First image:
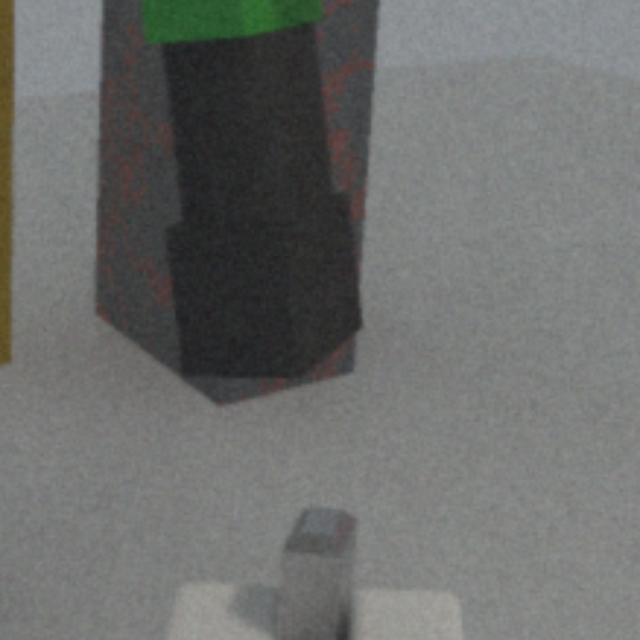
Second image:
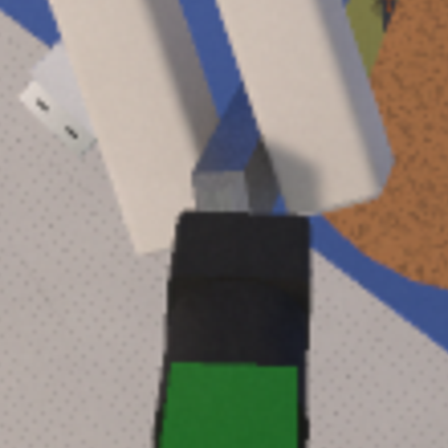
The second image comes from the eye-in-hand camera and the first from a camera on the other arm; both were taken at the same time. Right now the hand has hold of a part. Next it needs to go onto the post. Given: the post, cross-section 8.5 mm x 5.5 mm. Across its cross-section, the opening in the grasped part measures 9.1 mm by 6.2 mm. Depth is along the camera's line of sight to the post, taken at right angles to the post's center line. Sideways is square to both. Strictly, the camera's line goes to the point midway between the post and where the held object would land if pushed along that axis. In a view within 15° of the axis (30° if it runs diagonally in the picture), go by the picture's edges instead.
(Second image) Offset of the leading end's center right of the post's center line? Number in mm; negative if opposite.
+4.6

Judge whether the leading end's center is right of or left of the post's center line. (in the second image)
Right

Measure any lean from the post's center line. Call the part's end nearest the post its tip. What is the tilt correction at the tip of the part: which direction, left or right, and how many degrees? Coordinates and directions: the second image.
Right, 8°

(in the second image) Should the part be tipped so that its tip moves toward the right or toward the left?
Its tip should move toward the right.
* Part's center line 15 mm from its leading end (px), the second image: (235, 368)
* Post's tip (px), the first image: (321, 520)
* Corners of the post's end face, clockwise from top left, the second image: (202, 191), (229, 189), (238, 243), (211, 245)
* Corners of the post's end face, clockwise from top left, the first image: (313, 505), (342, 509), (330, 536), (300, 532)
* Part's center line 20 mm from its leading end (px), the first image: (252, 140)

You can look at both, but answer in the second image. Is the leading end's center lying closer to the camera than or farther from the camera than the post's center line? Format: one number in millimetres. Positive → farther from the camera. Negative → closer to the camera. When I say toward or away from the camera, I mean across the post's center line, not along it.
-2.8

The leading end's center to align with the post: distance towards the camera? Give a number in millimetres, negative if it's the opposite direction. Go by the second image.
-2.8
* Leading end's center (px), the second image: (240, 288)
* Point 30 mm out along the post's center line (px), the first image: (343, 209)
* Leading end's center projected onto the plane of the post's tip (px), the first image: (266, 513)
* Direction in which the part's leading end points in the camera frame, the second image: [-0.04, -0.19, 0.98]
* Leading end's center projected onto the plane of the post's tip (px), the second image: (272, 213)

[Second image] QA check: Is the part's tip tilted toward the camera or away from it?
The tip is tilted 5° away from the camera.

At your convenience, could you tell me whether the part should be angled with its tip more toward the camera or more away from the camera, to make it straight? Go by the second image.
Toward
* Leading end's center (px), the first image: (276, 351)
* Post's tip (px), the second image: (220, 217)
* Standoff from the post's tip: 15.9 mm

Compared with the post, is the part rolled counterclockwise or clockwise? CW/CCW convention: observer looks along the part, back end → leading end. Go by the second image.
Clockwise

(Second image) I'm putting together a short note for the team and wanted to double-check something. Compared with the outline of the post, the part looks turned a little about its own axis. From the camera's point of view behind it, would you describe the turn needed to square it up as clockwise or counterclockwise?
Counterclockwise
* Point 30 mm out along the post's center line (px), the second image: (146, 370)

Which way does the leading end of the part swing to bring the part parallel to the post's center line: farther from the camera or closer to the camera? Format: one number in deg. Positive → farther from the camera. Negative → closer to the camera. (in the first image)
+2

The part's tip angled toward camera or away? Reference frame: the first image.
toward
